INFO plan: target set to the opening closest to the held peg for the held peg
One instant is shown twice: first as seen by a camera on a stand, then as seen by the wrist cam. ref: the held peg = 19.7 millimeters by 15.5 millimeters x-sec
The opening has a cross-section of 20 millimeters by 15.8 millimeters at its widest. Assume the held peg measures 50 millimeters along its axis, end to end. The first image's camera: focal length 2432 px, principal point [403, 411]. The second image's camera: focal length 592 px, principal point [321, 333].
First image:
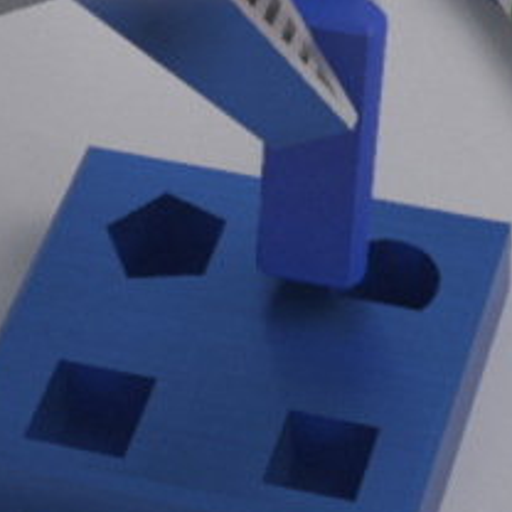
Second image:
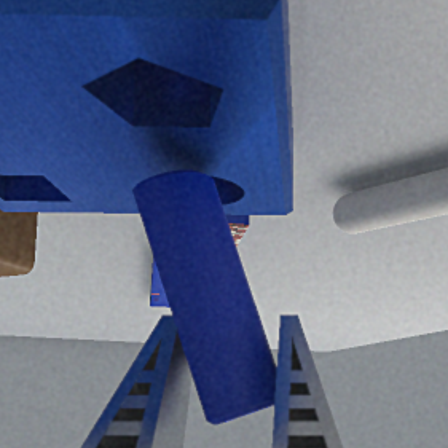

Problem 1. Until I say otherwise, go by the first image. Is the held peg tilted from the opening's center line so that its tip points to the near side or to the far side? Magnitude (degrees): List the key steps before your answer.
If it were straight, the held peg would be seen about 42° from end-on
It's seen about 60° from end-on
Its back end leans 60 - 42 = 18° to the far side, so its tip points to the near side
Answer: 18 degrees to the near side

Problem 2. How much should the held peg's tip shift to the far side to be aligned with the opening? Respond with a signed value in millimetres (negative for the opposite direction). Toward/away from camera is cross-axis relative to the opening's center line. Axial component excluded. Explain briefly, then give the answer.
The first image: tip at [310, 270], opening at [384, 279]
The second image: tip at [167, 189], opening at [201, 191]
Let g be the gap along the axis, d the offset away from the first image's camera, and s the offset to the right in the first image
s ≈ -13.3 mm
In the first image it looks 2.0 mm out along the axis: 0.67 g + 0.74 d + 0.02 s = 2.0
In the second image it looks 0.2 mm out along the axis: 0.94 g - 0.16 d + 0.31 s = 0.2
Solving: g = 4.4 mm, d = -1.0 mm
Answer: 1.0

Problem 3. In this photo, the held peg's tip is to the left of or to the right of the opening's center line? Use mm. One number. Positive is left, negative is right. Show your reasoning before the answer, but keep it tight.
Tip at [310, 270], opening at [384, 279]
Gap along the axis ≈ 4.4 mm
Pushed straight in, it lands at [311, 286]
Its miss has a component of 73.7 px left
Scale that way ≈ 5.55 px/mm
Offset = 73.7 / 5.55 = 13.3 mm
Answer: 13.3
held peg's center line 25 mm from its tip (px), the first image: [319, 144]
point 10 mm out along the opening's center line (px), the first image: [383, 242]
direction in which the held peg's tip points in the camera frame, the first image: [-0.09, 0.84, 0.54]
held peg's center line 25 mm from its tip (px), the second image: [203, 299]
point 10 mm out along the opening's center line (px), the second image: [200, 232]
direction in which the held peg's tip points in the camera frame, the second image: [-0.33, -0.94, 0.10]
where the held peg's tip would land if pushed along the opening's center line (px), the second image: [168, 169]
